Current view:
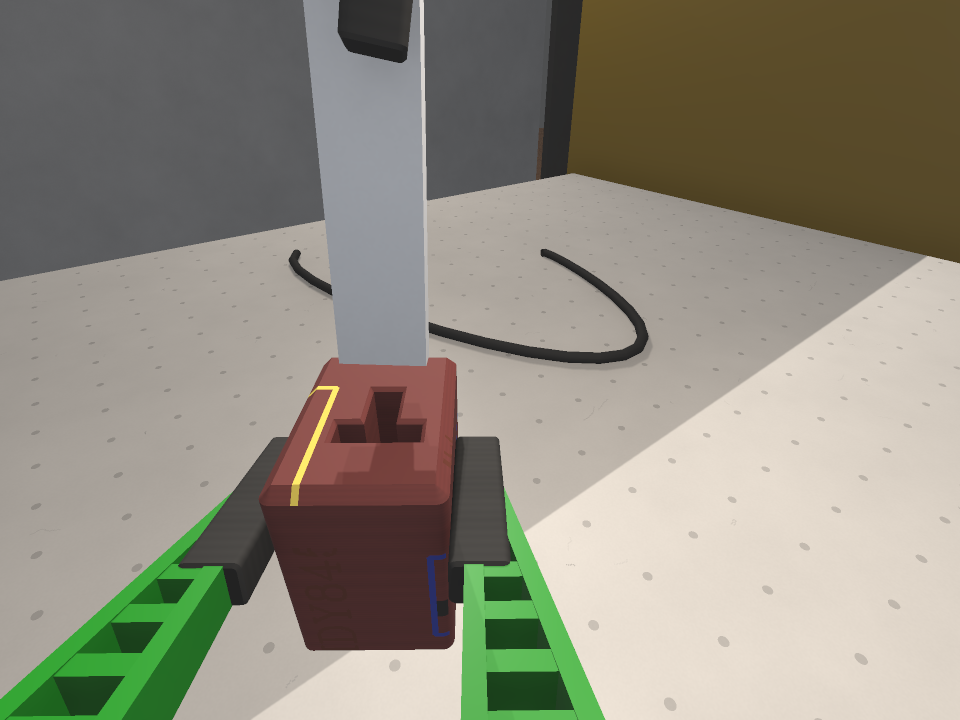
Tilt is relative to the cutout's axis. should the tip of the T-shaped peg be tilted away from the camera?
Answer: yes
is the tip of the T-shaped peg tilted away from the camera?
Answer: no
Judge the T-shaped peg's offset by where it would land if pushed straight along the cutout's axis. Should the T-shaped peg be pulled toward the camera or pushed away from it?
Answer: pulled
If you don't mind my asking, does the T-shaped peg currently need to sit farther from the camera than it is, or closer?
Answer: closer
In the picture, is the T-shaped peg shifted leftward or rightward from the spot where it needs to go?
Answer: It's shifted rightward.
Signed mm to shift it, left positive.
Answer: 2.7 mm
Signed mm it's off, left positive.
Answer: -2.7 mm
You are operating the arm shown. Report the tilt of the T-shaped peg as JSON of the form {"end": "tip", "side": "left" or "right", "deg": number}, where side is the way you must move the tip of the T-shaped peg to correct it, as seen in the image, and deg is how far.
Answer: {"end": "tip", "side": "right", "deg": 3}
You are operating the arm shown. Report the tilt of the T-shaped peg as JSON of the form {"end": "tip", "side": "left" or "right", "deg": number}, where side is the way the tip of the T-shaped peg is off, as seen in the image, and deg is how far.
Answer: {"end": "tip", "side": "left", "deg": 3}
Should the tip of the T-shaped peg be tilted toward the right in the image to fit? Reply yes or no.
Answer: yes
